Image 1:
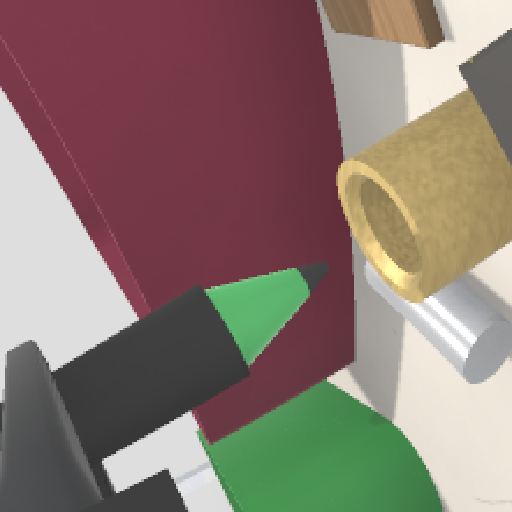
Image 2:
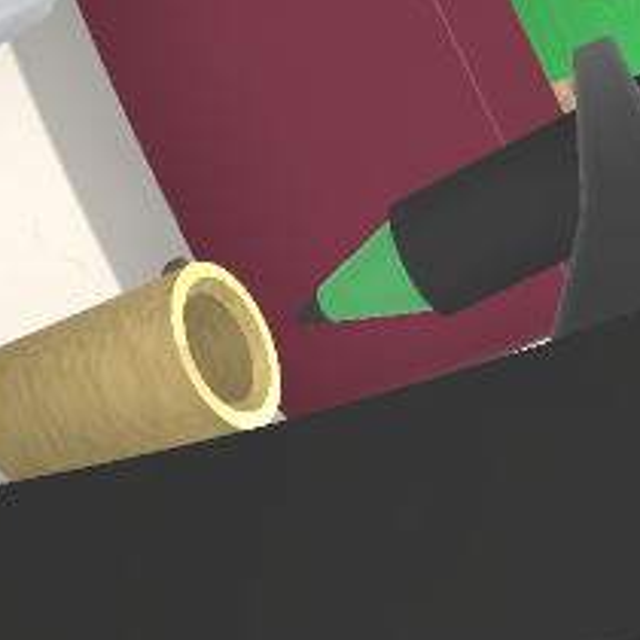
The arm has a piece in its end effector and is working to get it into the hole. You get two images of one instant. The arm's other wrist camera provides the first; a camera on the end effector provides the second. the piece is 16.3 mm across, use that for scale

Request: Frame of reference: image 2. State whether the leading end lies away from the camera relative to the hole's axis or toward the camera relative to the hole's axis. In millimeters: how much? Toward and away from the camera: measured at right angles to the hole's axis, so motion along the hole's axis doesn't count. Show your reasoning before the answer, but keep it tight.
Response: Image 2: leading end at [298, 318], hole at [229, 344]
Image 1: leading end at [326, 265], hole at [382, 232]
Let g be the gap along the axis, d the offset away from image 2's camera, and s the offset downward in image 2
s ≈ 0.1 mm
In image 2 it looks 10.1 mm out along the axis: 0.86 g + 0.52 d = 10.1
In image 1 it looks -0.1 mm across the axis (down is positive): -0.93 d - 0.37 s = -0.1
Solving: g = 11.7 mm, d = 0.1 mm
So: Away, 0.1 mm

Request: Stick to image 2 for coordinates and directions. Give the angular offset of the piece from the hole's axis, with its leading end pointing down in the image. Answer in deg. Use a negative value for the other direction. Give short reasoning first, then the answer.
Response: Leading end at [298, 318]
30 mm back along its center line: [491, 224]
If it were straight, that would be at [497, 236]
The difference has a component of 13.4 px up in the image
At about 7.9 px/mm, that's 13.4 / 7.9 = 1.7 mm
Its rear end leans asin(1.7 / 30) = 3° that way, so its leading end points down in the image
So: 3
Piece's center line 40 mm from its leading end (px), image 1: [114, 394]
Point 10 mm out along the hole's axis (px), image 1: [335, 261]
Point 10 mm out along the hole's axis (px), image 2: [286, 321]
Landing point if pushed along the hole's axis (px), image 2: [229, 345]
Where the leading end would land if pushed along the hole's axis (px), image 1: [382, 231]

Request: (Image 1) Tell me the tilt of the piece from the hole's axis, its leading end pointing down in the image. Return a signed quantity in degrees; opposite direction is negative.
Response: -1
